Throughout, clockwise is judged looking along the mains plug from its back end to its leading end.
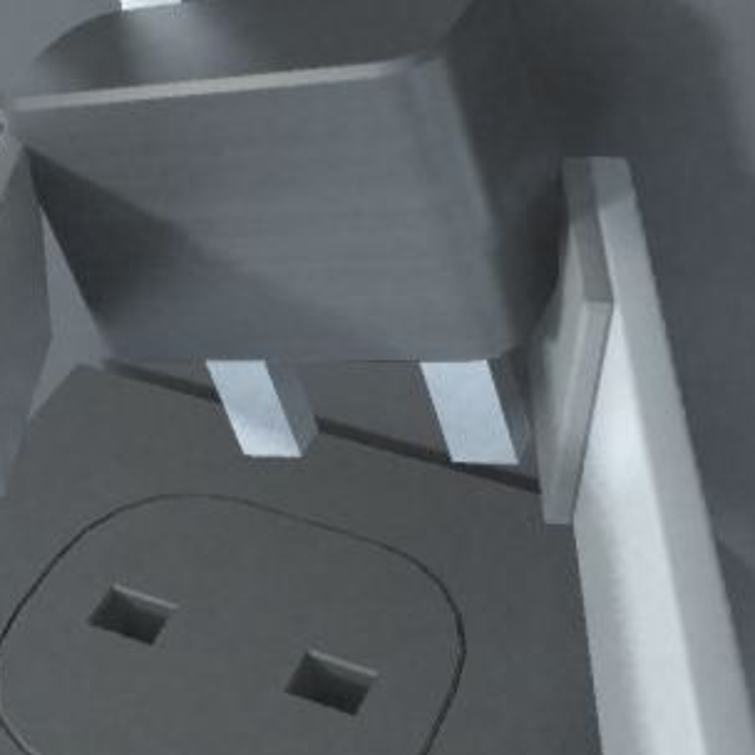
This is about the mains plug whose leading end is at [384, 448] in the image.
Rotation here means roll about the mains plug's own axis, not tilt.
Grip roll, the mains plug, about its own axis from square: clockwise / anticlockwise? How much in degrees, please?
clockwise, 22 deg
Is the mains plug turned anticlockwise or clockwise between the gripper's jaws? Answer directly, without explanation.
clockwise
